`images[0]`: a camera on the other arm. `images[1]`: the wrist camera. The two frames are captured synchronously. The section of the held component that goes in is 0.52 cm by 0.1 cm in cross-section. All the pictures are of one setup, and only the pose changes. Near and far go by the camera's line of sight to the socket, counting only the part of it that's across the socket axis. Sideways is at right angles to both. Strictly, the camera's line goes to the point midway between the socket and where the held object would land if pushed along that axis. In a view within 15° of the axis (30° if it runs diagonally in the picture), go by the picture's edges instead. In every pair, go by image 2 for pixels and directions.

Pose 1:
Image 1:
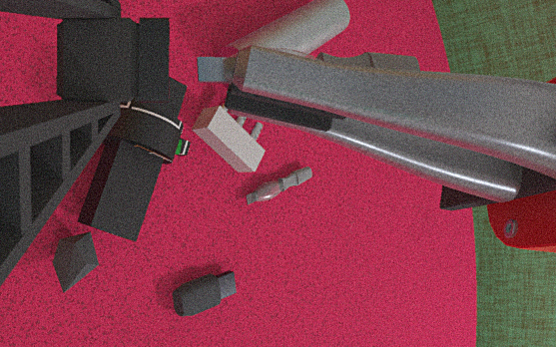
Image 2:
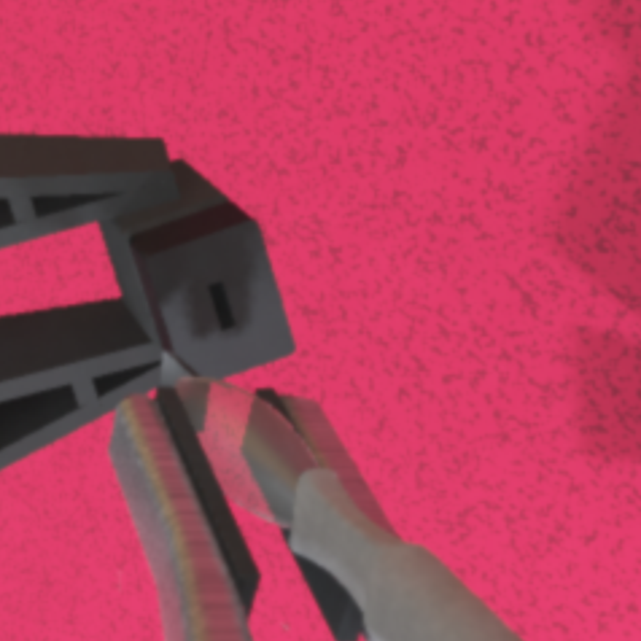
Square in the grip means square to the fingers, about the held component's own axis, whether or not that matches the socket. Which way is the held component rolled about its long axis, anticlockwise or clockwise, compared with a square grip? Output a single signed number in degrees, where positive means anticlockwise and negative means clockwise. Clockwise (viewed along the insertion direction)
-2.9

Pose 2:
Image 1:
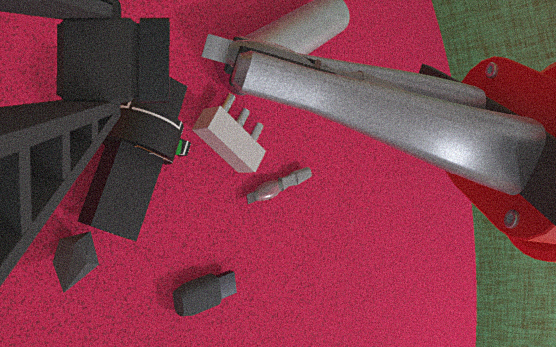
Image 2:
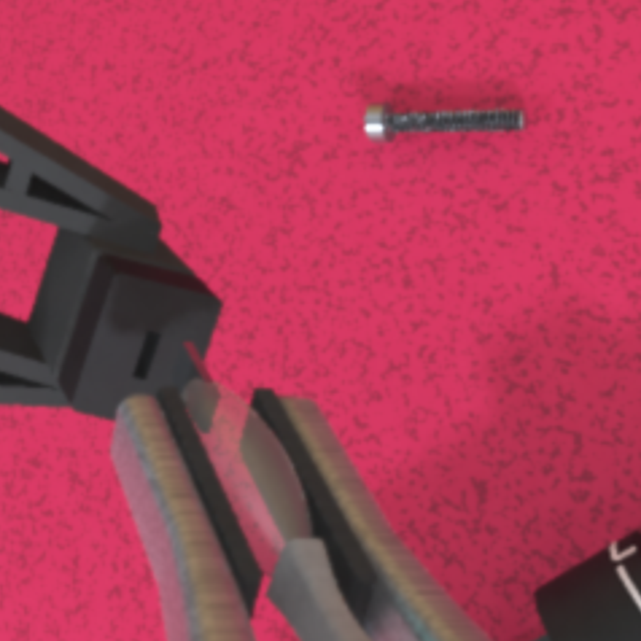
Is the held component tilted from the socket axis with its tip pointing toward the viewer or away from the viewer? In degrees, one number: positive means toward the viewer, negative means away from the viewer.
14.0
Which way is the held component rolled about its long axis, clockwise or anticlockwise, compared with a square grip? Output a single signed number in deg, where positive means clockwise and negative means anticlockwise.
3.5
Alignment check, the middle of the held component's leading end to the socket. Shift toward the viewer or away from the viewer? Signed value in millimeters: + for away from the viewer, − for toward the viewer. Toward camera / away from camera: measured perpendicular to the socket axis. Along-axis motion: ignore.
2
